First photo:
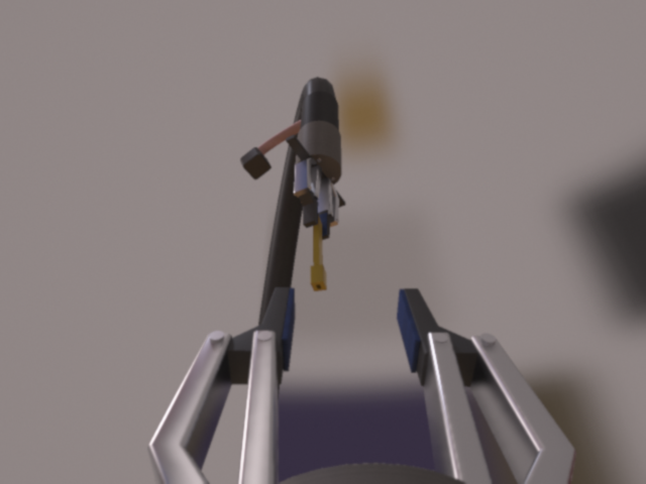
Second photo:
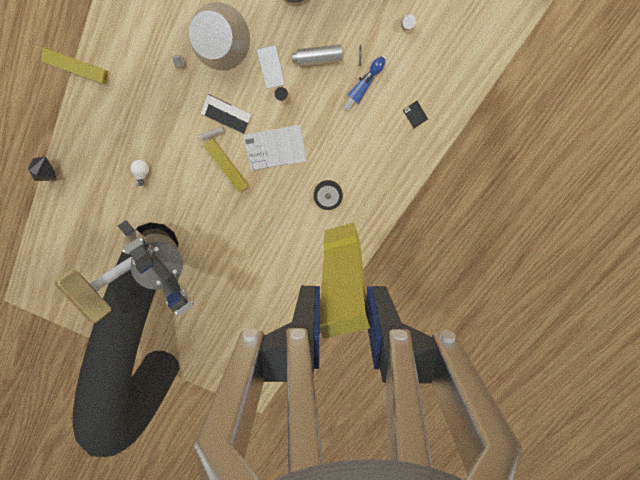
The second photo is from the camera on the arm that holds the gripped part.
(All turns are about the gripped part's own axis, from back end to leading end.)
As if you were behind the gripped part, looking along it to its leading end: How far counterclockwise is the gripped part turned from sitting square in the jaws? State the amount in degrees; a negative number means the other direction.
18
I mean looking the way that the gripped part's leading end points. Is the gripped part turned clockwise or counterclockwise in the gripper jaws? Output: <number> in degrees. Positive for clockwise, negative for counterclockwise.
-18
